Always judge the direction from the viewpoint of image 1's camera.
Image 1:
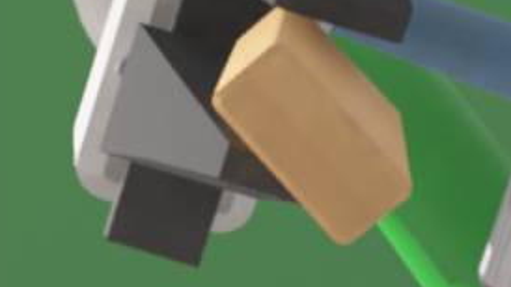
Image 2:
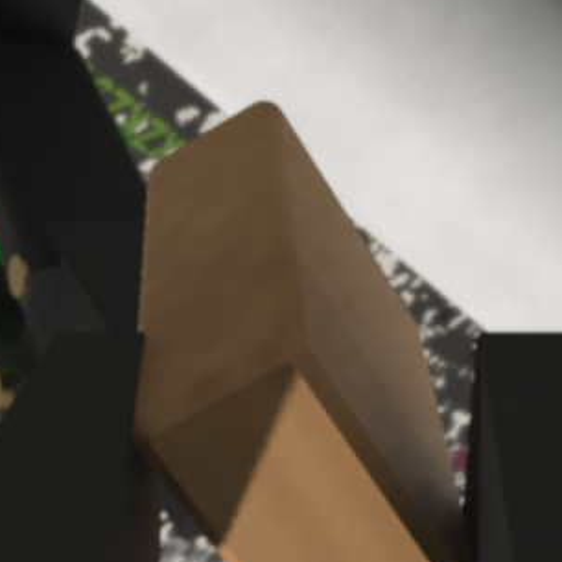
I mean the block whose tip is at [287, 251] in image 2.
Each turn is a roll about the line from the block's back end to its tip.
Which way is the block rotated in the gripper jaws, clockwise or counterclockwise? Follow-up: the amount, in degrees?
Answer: 31° clockwise

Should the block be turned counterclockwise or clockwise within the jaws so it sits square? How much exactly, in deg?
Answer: 31° counterclockwise
